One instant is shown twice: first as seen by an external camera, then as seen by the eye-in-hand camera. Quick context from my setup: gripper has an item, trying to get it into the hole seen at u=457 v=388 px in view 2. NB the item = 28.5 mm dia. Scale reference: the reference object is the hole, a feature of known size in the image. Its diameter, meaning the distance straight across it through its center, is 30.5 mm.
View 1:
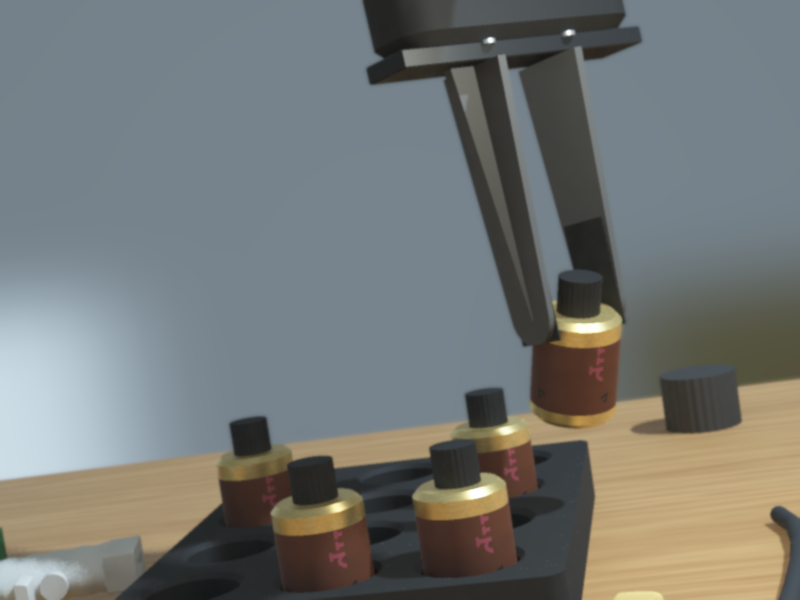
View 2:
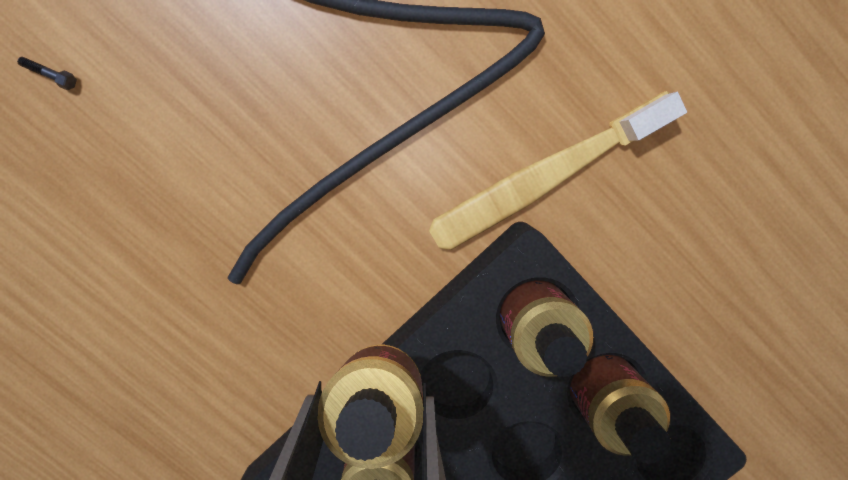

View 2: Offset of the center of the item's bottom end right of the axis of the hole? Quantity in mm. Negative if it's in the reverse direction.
-28.9
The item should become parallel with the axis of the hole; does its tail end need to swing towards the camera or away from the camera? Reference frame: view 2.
away
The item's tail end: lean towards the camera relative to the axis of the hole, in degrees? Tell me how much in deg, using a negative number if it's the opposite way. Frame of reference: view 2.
17
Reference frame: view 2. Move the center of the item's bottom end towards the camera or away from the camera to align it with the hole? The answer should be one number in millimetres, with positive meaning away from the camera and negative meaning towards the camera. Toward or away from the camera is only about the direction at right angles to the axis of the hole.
18.1
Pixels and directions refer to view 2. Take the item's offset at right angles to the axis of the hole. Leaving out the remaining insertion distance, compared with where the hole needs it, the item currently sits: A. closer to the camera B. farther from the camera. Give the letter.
A
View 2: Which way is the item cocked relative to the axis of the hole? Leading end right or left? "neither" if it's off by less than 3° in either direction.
neither
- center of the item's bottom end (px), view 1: (571,413)
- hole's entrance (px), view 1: (485,521)
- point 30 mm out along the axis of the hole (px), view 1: (472,433)
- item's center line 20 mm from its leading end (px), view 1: (575,357)
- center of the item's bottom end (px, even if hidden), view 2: (380,386)
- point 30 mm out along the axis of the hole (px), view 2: (464,431)
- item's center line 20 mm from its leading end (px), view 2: (375,400)
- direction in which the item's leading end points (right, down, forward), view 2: [-0.02, 0.10, 0.99]
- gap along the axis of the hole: 30.9 mm
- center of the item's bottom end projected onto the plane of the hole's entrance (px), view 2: (387,348)
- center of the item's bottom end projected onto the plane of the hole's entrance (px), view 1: (584,504)
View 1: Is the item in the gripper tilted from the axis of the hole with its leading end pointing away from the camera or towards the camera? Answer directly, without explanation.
away
